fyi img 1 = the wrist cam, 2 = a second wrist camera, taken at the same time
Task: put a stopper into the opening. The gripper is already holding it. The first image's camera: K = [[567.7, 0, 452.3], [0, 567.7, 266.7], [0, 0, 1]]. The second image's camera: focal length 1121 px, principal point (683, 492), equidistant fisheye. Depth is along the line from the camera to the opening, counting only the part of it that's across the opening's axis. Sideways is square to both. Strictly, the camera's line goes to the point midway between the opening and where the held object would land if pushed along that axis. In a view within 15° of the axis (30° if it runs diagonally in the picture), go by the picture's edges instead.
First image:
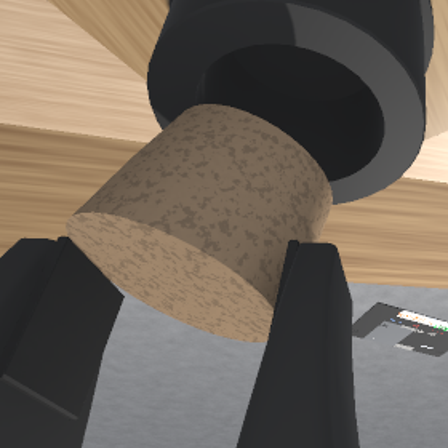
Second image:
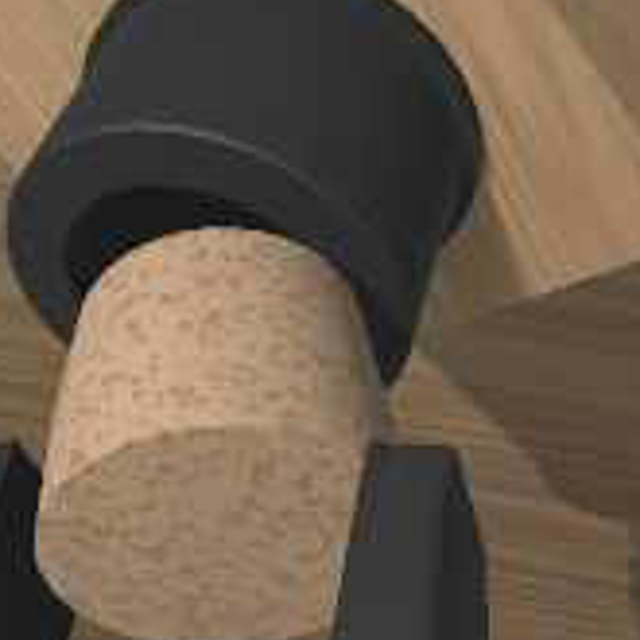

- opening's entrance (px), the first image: (293, 123)
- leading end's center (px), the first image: (255, 170)
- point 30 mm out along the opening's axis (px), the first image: (269, 276)
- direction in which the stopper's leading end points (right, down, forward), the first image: [0.30, -0.80, 0.52]
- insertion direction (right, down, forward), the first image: [-0.04, -0.84, 0.54]
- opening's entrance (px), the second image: (199, 298)
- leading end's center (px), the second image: (219, 339)
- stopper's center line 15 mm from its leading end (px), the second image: (223, 470)
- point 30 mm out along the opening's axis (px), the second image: (96, 564)
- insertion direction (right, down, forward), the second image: [0.07, -0.84, 0.54]
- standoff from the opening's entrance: 0.0076 m
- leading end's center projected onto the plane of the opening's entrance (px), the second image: (244, 278)
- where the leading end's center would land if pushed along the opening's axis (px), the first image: (262, 137)
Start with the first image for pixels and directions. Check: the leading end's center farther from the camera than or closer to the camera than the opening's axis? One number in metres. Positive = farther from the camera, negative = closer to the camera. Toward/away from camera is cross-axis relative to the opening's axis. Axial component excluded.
0.0049
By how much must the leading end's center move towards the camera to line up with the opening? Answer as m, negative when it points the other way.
0.0049
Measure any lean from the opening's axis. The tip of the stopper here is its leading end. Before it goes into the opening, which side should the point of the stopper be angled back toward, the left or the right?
It should be angled back toward the left.
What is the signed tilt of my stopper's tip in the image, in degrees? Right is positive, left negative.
18.5°
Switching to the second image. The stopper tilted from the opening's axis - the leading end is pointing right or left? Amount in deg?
16.4° left
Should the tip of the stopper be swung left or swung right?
It should be swung right.
